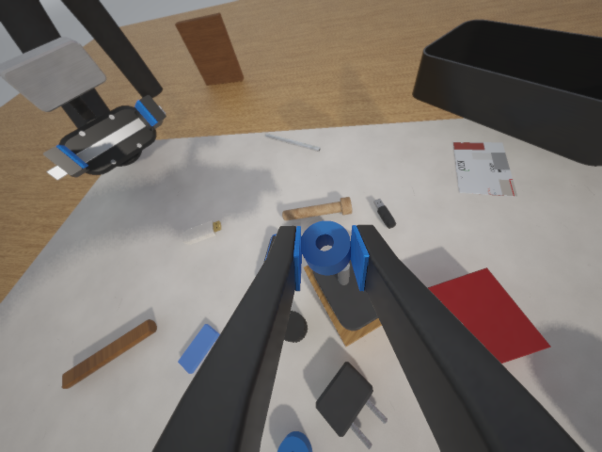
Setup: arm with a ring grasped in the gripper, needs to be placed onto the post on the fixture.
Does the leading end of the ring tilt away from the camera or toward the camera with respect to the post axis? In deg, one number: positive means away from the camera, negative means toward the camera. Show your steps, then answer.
Leading end at x=327, y=253
10 mm back along its center line: x=325, y=245
If it were straight, that would be at x=326, y=245
The difference has a component of 0.0 px away from the camera
At about 1.82 px/mm, that's 0.0 / 1.82 = 0.0 mm
Its rear end leans asin(0.0 / 10) = 0° that way
Final answer: 0

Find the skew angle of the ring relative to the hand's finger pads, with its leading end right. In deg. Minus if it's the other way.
10
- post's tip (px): x=343, y=265
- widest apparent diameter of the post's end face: 13 px
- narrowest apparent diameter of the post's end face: 12 px
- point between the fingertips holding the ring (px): x=325, y=241
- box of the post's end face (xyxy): [336, 259, 349, 271]
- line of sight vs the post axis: 20°
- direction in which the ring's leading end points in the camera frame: [0.22, 0.50, 0.84]
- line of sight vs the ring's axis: 24°
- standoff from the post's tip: 26.9 mm
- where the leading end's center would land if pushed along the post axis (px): x=330, y=269
